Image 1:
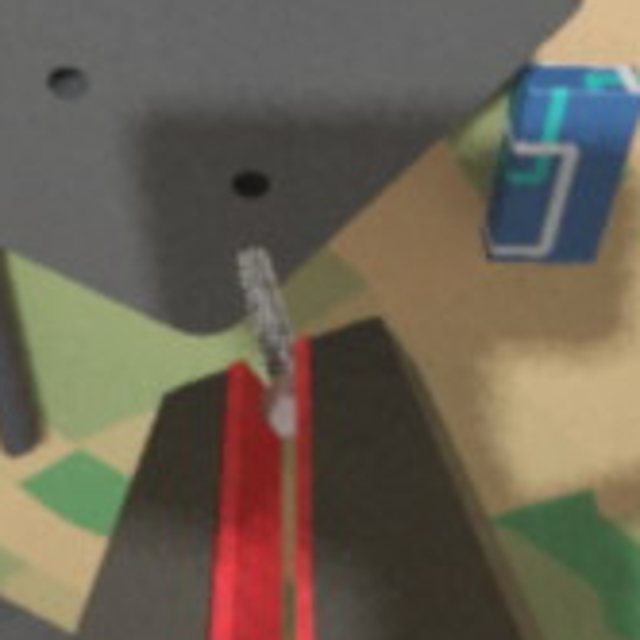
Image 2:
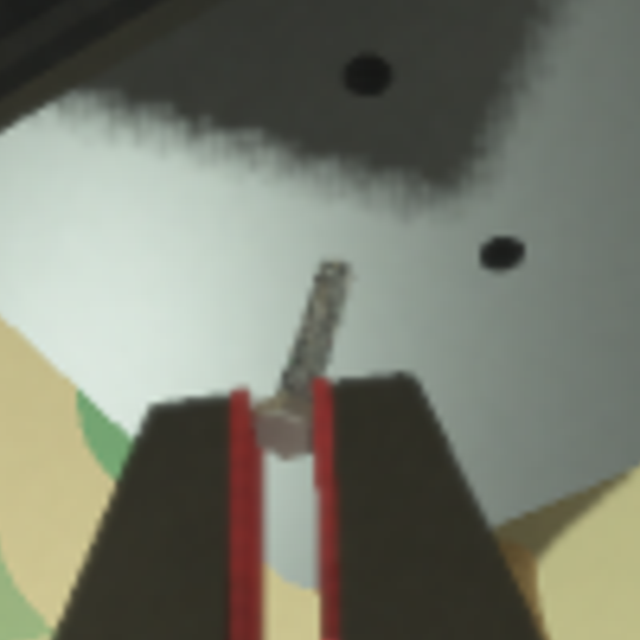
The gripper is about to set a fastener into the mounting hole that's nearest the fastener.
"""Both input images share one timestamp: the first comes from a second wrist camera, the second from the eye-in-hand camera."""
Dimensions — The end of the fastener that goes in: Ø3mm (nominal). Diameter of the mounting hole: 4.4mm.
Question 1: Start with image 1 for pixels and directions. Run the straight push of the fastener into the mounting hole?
Not yet. Swing the fastener's back end 13° left and 7° away from the camera, pivoting on its leading end. Move the fastener 0.7 cm away from the camera. Then guide it straight in.
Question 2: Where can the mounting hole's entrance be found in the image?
(250, 185)
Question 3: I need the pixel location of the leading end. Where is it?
(252, 260)
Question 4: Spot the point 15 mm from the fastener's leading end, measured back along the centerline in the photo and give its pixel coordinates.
(289, 386)
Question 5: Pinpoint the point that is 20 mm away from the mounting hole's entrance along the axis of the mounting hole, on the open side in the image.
(244, 330)
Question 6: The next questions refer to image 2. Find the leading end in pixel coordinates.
(336, 272)
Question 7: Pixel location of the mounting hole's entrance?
(367, 76)
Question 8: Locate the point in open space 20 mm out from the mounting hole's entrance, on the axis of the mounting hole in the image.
(381, 229)
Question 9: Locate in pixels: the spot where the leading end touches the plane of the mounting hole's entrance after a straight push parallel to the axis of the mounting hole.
(328, 136)
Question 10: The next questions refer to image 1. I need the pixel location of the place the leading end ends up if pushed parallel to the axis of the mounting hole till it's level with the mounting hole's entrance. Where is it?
(257, 137)
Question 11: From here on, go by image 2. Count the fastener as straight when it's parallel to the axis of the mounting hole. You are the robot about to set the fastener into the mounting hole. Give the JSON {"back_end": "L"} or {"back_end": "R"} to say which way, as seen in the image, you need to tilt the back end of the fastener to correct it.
{"back_end": "R"}
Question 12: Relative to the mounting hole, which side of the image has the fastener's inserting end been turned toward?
Right
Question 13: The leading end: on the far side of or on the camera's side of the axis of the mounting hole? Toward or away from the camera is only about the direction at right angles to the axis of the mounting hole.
far side
